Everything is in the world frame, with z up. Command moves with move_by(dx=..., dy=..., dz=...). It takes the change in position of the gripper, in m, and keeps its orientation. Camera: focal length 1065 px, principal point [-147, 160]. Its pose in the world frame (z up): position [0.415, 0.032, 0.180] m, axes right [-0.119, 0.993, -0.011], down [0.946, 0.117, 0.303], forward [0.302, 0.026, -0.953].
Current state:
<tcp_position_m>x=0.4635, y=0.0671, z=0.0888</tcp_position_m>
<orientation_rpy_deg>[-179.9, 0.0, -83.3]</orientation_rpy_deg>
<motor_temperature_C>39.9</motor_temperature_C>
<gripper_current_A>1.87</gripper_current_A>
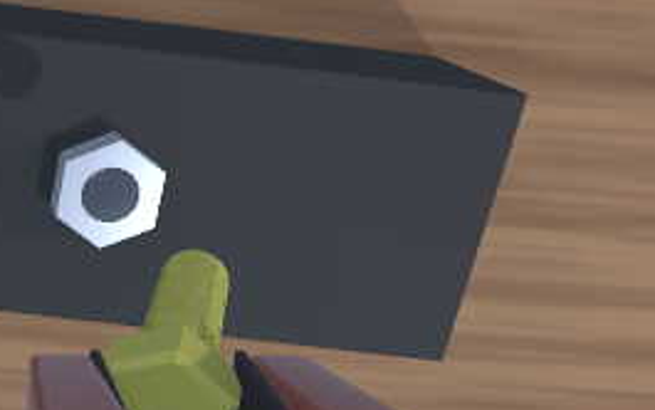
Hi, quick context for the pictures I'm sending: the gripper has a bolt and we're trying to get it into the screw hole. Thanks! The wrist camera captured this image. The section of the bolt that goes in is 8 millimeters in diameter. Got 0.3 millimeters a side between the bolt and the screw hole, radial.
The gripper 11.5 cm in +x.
move_by(dx=0.1150, dy=0.0000, dz=0.0000)
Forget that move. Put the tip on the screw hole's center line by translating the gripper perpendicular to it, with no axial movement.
move_by(dx=0.0002, dy=-0.0037, dz=0.0000)
